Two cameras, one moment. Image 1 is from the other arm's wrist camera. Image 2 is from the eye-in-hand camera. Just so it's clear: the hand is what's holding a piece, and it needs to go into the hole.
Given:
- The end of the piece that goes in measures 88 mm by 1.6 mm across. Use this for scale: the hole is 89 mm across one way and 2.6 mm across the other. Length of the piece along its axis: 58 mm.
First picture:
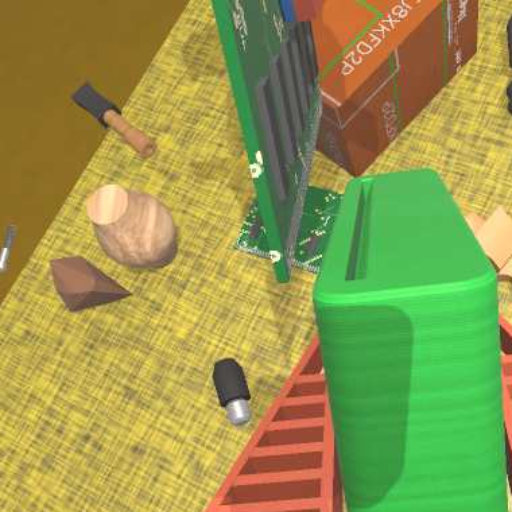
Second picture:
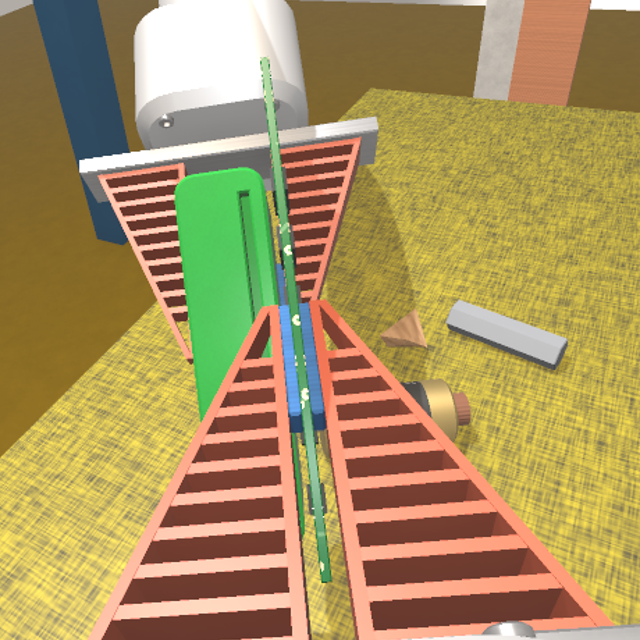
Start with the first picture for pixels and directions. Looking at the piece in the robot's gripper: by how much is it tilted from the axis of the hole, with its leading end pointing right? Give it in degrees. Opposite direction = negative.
1
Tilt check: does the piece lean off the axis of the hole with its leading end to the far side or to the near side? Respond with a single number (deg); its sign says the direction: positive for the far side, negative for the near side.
13
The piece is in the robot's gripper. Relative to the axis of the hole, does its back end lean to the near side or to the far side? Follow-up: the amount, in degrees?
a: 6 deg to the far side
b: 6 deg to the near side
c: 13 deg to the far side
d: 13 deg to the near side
d
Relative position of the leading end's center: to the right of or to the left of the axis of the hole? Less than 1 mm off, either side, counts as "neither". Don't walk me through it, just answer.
left
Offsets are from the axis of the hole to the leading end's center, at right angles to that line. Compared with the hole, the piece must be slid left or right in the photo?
Right
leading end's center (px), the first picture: [307, 169]
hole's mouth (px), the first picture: [362, 212]
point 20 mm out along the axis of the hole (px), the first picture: [349, 108]
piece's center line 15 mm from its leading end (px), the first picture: [292, 90]
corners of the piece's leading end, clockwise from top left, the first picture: [316, 110], [322, 109], [290, 275], [279, 276]
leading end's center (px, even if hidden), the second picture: [299, 353]
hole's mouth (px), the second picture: [263, 358]
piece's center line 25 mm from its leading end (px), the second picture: [297, 334]
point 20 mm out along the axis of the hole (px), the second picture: [259, 363]
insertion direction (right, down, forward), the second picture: [0.10, 0.00, 0.99]
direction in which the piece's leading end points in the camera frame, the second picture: [0.13, 0.22, 0.97]
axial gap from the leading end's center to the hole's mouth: 10 mm
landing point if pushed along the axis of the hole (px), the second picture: [299, 352]
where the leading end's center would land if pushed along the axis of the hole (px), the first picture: [314, 218]
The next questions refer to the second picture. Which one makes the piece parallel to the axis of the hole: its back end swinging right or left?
right
